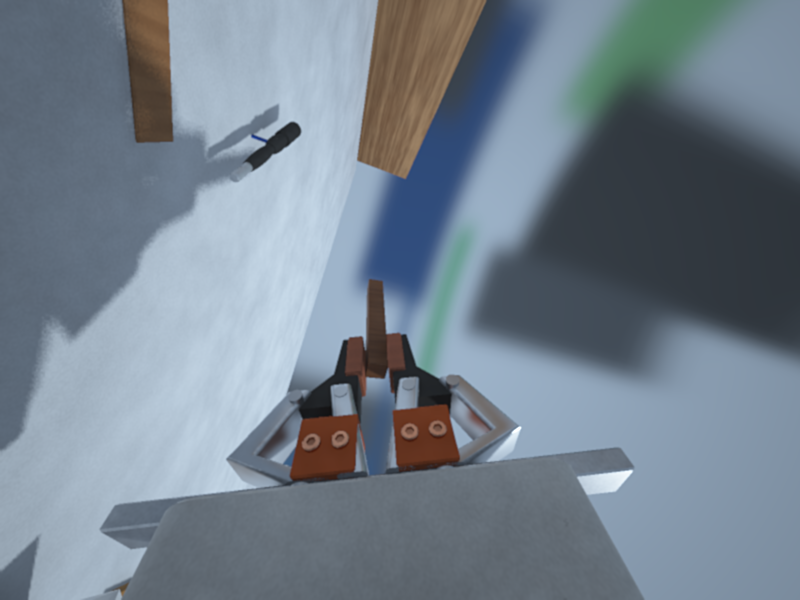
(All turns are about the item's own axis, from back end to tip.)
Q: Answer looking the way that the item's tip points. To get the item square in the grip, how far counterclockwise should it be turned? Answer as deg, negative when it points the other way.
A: 16
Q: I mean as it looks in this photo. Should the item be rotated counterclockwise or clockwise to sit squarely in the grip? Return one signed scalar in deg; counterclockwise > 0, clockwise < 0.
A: 16
